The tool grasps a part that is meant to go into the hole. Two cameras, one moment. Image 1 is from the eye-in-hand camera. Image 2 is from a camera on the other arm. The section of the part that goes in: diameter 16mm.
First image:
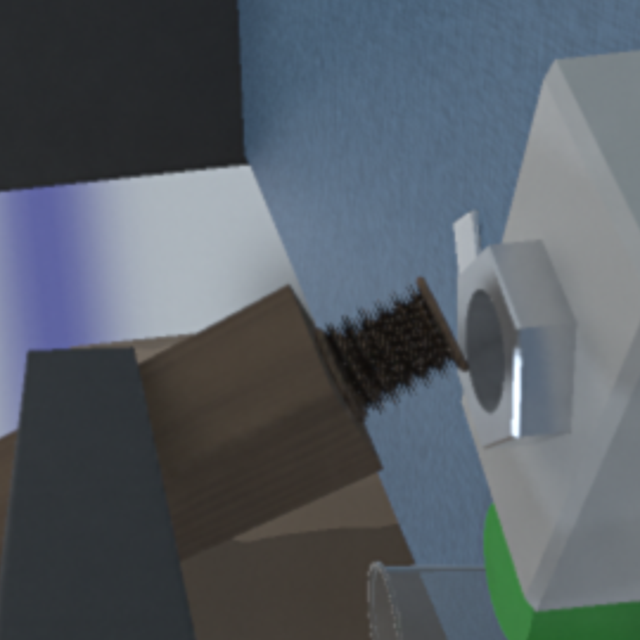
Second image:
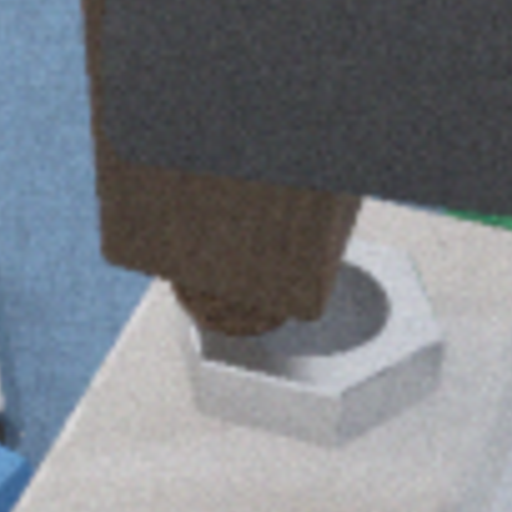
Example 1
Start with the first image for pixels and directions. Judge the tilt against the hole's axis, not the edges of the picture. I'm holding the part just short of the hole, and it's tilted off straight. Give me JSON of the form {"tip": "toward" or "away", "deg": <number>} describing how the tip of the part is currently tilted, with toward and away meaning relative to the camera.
{"tip": "toward", "deg": 15}

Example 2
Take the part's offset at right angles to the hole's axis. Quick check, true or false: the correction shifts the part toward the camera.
True

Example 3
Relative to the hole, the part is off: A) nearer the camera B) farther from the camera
B
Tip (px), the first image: [446, 322]
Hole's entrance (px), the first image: [484, 351]
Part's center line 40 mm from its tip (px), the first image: [202, 443]
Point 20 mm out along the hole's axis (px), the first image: [340, 366]
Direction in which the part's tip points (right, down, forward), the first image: [0.86, -0.44, -0.27]
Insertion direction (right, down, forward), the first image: [0.99, -0.11, -0.01]
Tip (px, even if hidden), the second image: [240, 272]
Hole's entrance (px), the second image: [308, 303]
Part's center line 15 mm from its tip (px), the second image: [242, 205]
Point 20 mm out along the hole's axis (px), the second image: [320, 149]
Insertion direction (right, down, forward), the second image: [0.02, 0.74, 0.68]
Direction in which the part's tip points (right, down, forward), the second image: [0.06, 0.38, 0.92]
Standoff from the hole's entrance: 3.2 mm
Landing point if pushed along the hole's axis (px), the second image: [239, 296]
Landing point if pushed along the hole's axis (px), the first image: [469, 319]

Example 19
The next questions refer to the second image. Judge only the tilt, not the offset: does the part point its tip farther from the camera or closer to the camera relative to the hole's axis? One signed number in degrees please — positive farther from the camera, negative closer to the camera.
25
